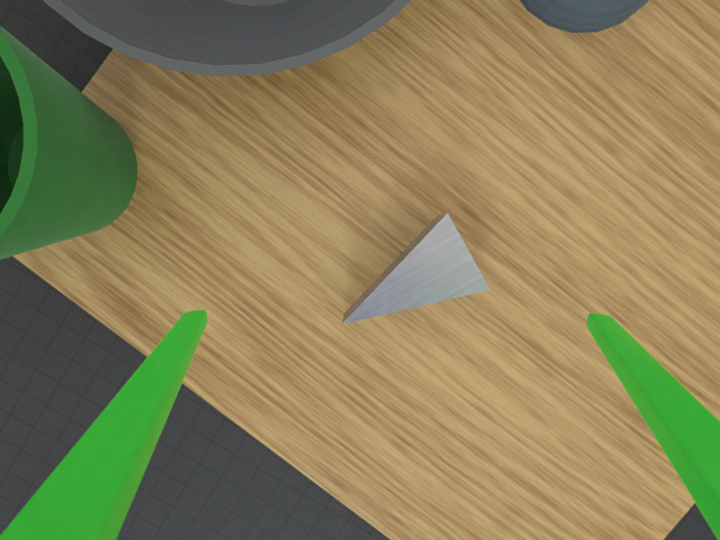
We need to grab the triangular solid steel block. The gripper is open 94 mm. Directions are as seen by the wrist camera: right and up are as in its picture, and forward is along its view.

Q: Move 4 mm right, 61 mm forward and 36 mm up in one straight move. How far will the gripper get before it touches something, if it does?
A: All the way

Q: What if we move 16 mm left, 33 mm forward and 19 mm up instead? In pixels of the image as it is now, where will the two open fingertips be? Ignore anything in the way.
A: (184, 244) and (489, 246)

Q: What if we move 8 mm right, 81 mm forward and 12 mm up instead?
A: (286, 269) and (521, 271)

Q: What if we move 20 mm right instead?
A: (288, 316) and (667, 319)

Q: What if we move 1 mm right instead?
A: (209, 316) and (589, 319)

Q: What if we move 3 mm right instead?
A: (218, 316) and (597, 319)

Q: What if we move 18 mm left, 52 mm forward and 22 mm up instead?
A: (199, 238) and (471, 240)

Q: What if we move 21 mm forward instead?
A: (227, 309) and (556, 312)

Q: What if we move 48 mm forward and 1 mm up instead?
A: (248, 299) and (525, 302)
